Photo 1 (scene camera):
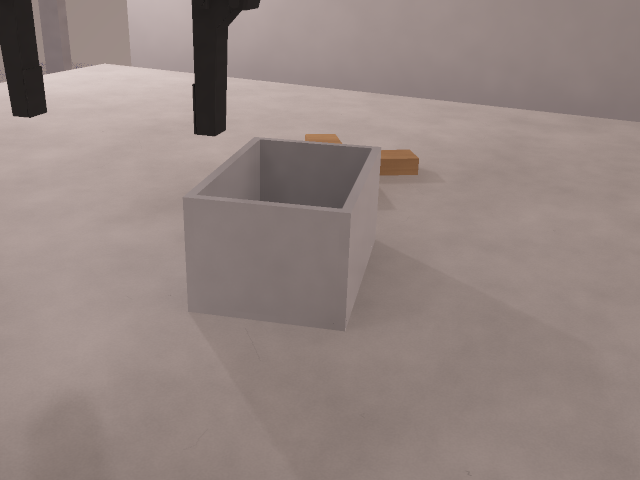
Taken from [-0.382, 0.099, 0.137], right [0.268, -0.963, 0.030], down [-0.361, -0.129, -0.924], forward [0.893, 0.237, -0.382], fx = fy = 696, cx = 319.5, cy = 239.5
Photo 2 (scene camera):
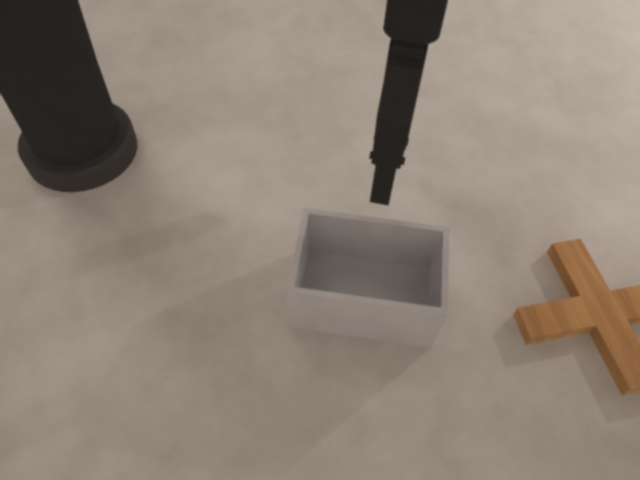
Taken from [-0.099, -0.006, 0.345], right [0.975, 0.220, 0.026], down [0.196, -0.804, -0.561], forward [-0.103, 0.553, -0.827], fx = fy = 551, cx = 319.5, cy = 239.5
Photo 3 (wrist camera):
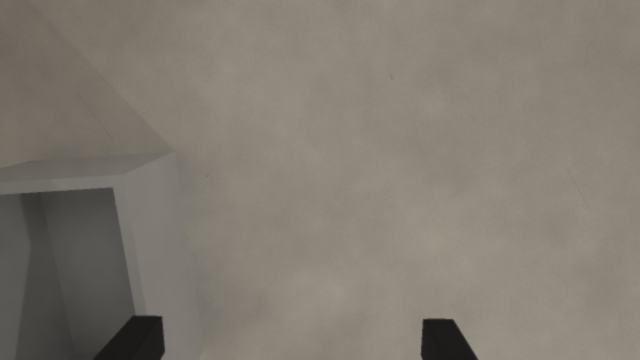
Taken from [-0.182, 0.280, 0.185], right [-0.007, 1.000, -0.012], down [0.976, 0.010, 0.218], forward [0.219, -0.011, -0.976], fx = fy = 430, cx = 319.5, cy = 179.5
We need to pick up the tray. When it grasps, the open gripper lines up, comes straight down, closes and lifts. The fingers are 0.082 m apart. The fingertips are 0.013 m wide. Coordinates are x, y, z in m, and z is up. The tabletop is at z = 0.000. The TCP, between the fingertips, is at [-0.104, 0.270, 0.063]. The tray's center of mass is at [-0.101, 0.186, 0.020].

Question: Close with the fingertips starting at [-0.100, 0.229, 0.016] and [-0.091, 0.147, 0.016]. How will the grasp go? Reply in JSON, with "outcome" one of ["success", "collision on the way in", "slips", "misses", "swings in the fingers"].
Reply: {"outcome": "success"}
